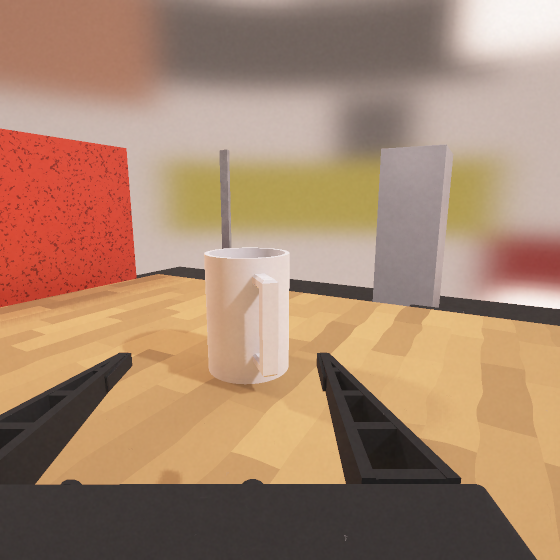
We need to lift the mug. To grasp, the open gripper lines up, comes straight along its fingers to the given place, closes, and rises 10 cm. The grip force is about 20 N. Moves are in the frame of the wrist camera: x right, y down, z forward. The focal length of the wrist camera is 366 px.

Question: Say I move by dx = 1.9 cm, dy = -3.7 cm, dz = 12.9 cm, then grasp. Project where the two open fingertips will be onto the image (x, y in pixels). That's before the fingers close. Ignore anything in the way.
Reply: [226, 273] and [325, 273]

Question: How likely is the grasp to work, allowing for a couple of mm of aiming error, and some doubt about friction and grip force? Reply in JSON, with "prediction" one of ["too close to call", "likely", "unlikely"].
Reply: {"prediction": "too close to call"}
